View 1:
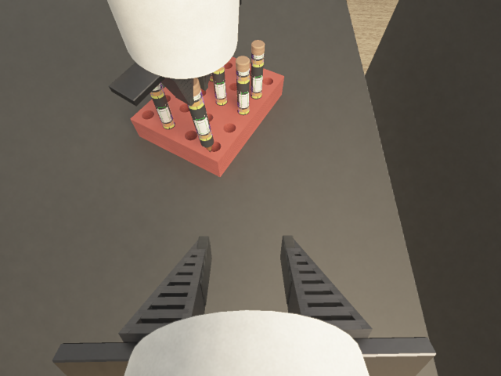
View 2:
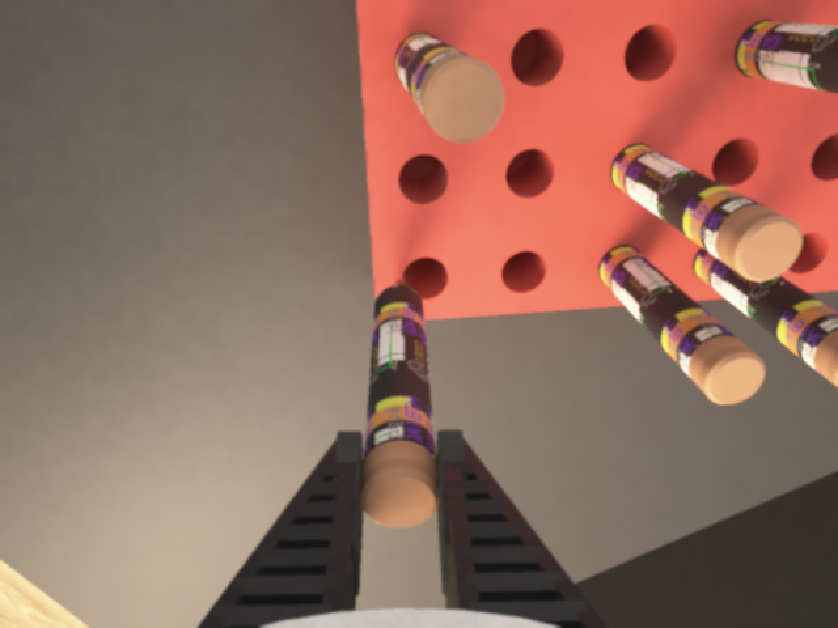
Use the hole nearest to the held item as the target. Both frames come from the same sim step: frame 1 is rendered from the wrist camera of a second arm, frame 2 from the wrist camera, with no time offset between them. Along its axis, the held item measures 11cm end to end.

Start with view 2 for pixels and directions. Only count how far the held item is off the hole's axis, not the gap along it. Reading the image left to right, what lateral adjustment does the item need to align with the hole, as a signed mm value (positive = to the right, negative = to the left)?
+9.6 mm
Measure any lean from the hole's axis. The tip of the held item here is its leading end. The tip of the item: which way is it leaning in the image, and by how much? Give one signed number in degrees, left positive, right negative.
-4°
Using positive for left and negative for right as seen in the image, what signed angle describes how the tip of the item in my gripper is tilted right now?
-4°
